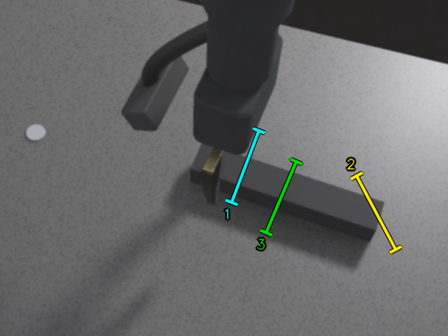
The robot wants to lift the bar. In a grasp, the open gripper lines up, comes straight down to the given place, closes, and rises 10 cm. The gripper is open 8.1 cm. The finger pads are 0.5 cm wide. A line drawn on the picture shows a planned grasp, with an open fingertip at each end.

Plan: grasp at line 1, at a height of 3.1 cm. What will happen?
The fingers miss it, and close on air.
